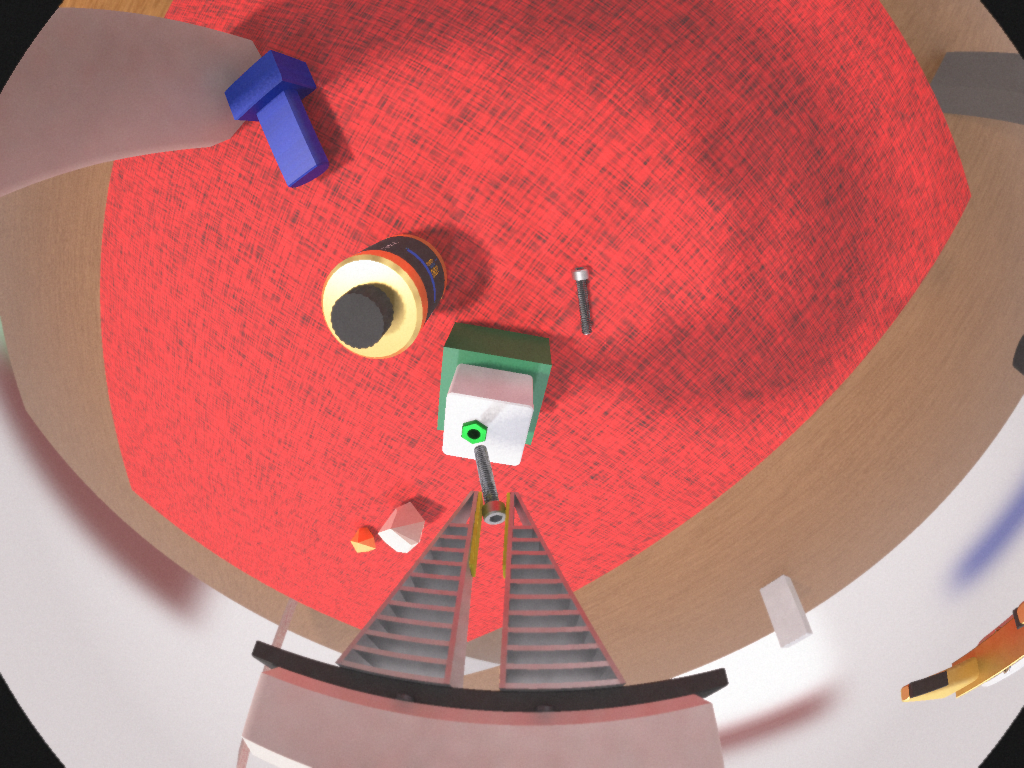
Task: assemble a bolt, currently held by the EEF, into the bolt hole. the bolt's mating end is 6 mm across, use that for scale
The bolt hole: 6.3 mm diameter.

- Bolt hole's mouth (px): [473, 434]
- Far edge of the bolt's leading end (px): [479, 453]
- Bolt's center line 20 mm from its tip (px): [487, 484]
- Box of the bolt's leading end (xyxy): [473, 444, 486, 453]
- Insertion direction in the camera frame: [0.02, -0.52, 0.85]
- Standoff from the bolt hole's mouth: 9.8 mm
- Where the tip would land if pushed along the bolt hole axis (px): [482, 434]
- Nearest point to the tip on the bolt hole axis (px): [471, 448]
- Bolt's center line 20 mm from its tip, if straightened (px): [475, 481]

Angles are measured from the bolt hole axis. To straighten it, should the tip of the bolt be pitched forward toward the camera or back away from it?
The tip should be pitched back away from the camera.

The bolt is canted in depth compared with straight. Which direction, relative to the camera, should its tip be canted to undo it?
Away from the camera

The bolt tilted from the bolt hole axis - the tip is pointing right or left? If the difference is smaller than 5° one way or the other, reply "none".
Left

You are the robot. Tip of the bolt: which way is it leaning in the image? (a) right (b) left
b
